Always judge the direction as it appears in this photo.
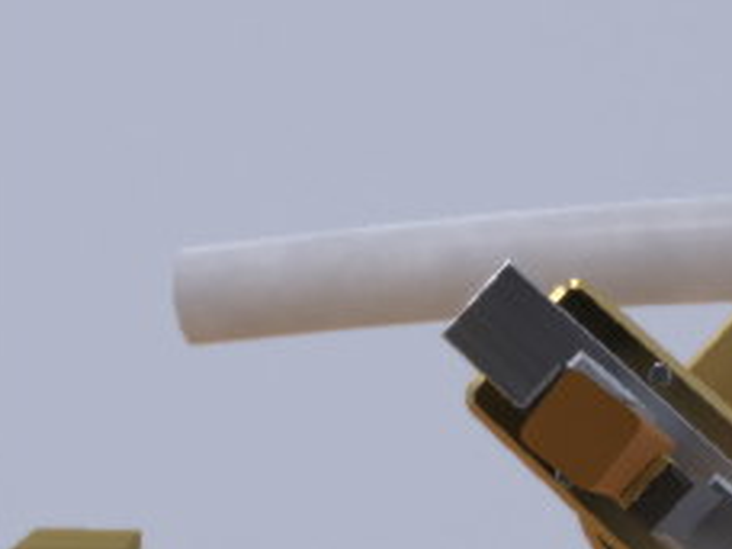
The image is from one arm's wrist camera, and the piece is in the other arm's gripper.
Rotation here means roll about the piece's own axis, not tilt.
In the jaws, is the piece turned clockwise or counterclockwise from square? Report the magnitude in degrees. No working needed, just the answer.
counterclockwise, 5.0 degrees
